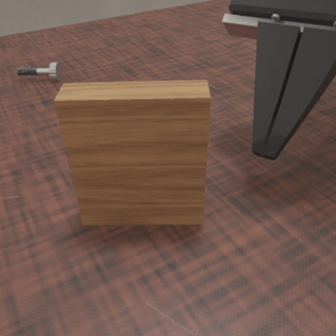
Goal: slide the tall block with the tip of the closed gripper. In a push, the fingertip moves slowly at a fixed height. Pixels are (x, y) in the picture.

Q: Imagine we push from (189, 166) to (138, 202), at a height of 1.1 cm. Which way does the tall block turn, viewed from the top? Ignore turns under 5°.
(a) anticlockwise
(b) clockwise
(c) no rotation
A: b
